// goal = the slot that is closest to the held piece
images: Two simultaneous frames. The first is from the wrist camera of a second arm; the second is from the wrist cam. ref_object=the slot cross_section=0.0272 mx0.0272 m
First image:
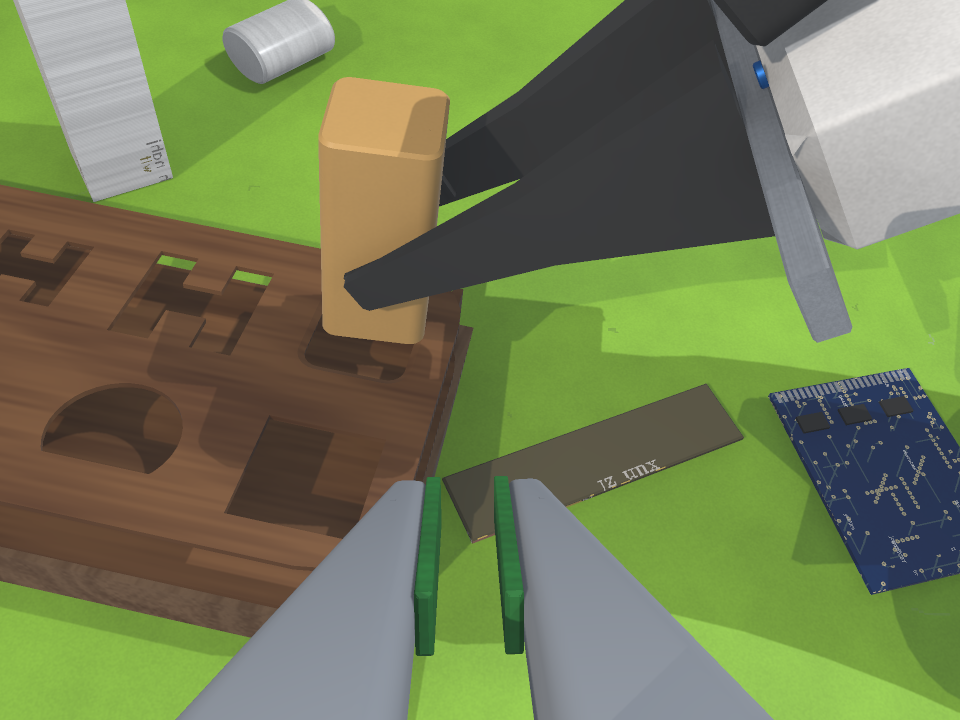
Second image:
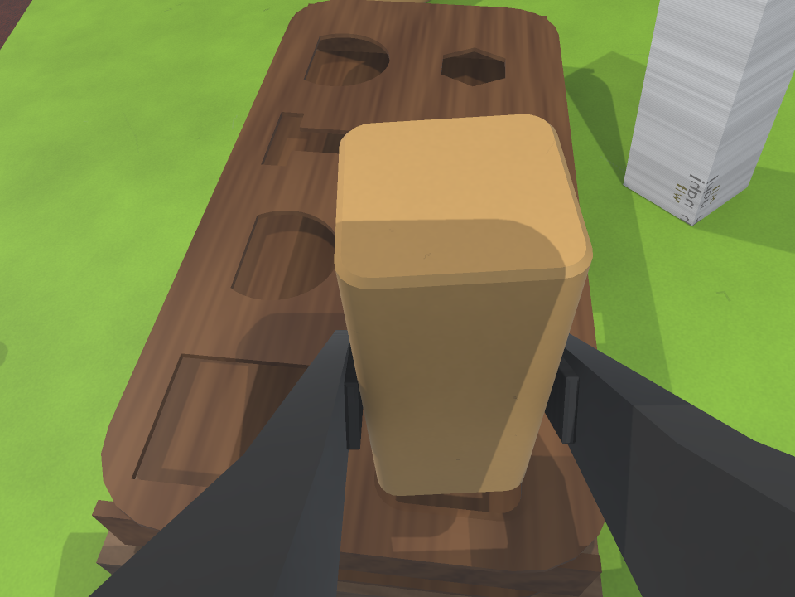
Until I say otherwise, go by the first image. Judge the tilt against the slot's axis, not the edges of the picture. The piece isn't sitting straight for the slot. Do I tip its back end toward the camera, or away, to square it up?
Away
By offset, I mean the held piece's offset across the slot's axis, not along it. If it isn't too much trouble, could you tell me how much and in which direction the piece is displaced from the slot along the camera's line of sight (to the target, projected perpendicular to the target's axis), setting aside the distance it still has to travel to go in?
3 mm toward the camera
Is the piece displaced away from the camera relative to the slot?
No
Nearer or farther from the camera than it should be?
nearer
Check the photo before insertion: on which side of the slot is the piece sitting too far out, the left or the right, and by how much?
The right, 4 mm
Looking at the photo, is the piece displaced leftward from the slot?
No
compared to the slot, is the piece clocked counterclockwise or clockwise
counterclockwise
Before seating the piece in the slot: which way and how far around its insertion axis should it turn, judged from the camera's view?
clockwise 8°
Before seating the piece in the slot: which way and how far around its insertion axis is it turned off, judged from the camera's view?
counterclockwise 8°
